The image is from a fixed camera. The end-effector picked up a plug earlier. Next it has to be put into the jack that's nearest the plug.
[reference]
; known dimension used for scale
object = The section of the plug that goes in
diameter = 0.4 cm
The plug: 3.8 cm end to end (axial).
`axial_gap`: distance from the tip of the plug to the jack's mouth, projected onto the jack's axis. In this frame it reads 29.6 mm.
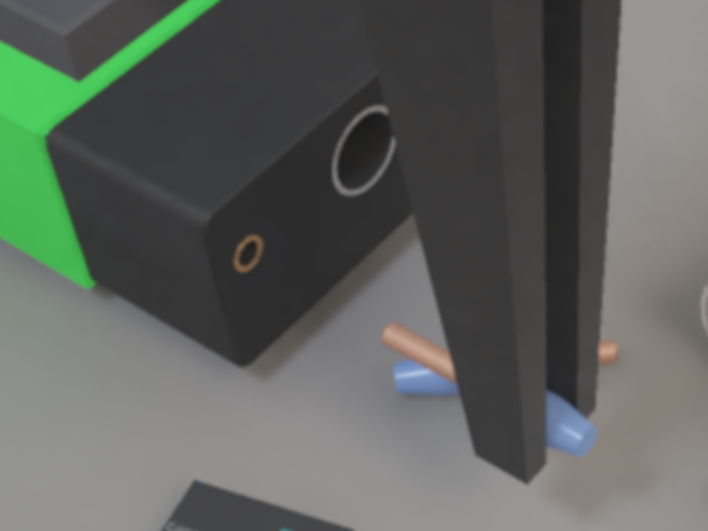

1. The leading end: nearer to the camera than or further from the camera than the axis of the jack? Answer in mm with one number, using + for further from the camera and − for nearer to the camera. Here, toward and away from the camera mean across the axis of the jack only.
0.7
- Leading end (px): x=387, y=332
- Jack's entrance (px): x=248, y=253
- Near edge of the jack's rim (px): x=241, y=249
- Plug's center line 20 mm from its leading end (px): x=488, y=387
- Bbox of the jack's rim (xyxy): [238, 240, 258, 266]
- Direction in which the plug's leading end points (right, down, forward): [-0.80, -0.39, 0.46]
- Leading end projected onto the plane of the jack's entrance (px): x=249, y=256
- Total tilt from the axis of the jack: 0.0°
